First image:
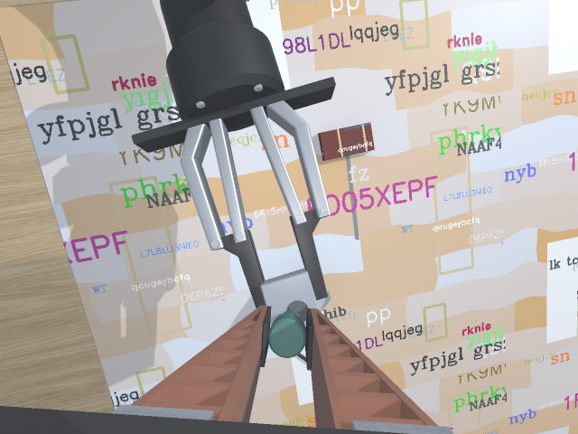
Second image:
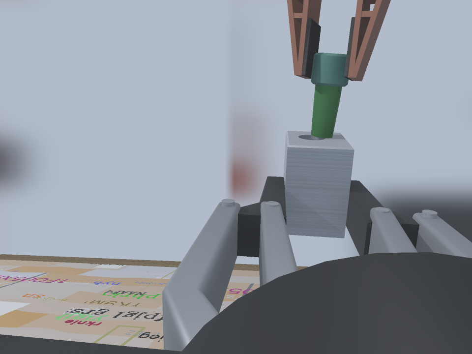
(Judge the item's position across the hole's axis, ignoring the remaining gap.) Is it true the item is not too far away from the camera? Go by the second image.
No
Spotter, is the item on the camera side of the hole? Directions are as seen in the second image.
No
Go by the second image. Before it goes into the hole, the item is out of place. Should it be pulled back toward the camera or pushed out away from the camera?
Pulled back
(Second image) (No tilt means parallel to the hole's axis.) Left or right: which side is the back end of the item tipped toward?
Right
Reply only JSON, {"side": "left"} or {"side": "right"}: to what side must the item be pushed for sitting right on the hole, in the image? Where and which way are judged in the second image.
{"side": "left"}
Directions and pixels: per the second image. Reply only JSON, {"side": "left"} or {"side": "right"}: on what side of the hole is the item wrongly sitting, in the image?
{"side": "right"}
